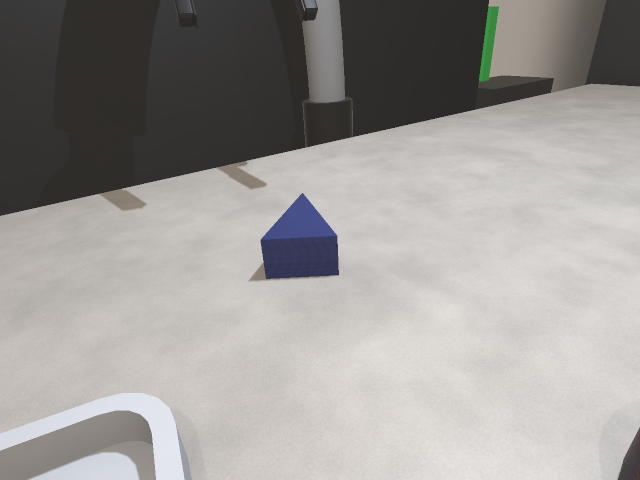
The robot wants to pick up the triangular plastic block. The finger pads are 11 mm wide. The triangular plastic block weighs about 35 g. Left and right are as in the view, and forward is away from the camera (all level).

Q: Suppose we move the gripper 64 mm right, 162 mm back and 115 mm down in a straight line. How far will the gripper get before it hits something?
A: All the way
